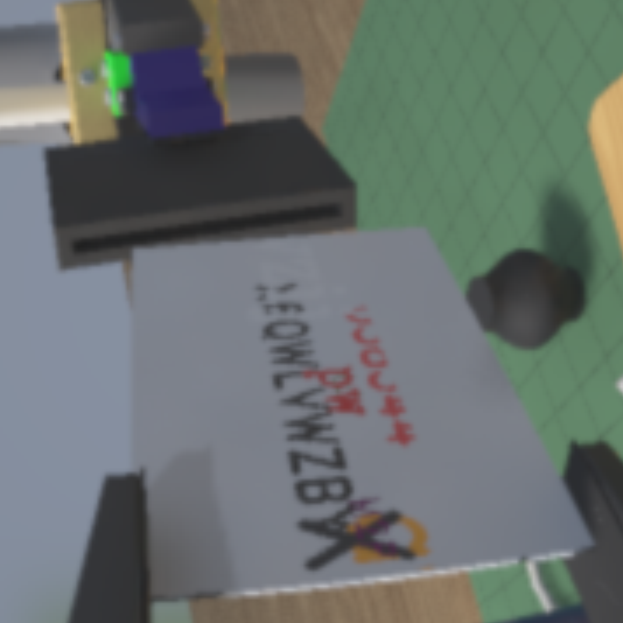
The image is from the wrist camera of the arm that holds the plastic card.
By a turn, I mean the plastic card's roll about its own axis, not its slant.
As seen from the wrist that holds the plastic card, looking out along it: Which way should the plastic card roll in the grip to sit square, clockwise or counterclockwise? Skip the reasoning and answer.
clockwise
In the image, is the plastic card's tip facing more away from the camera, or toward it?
away
